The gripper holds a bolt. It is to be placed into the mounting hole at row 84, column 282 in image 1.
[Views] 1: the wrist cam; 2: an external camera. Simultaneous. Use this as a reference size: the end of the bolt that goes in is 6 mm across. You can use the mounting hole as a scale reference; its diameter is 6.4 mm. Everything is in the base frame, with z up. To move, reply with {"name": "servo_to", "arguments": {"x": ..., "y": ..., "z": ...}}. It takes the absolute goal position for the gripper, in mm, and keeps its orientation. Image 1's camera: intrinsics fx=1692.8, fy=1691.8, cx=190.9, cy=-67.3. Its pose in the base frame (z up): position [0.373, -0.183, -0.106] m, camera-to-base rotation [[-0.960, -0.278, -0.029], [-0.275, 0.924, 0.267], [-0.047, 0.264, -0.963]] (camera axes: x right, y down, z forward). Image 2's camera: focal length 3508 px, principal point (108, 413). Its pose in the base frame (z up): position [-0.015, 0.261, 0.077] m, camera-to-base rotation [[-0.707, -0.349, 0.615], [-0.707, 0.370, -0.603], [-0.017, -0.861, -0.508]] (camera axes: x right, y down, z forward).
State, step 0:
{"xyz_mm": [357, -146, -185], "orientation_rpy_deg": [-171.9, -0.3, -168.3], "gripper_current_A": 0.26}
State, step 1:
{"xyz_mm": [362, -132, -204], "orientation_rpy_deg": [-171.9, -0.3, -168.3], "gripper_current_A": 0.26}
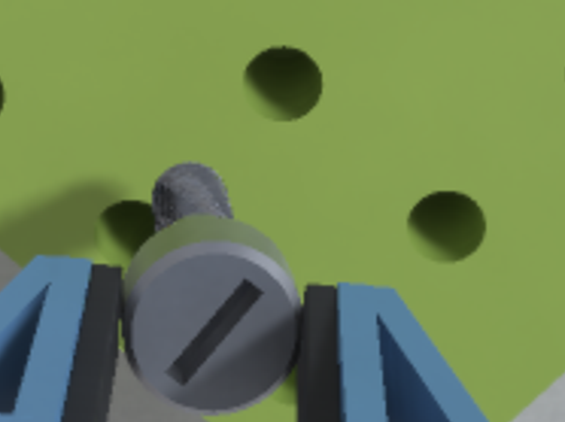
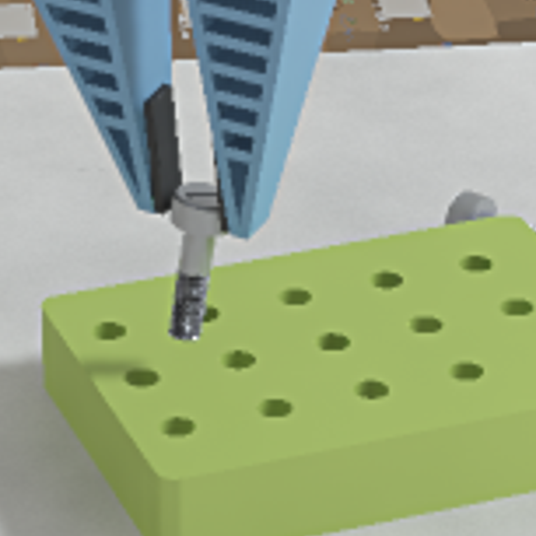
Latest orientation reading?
[-171.9, -0.3, -168.3]
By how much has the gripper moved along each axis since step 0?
[5, 14, -19]
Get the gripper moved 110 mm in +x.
{"name": "servo_to", "arguments": {"x": 472, "y": -132, "z": -204}}
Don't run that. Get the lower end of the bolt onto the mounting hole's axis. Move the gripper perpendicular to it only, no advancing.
{"name": "servo_to", "arguments": {"x": 357, "y": -141, "z": -204}}
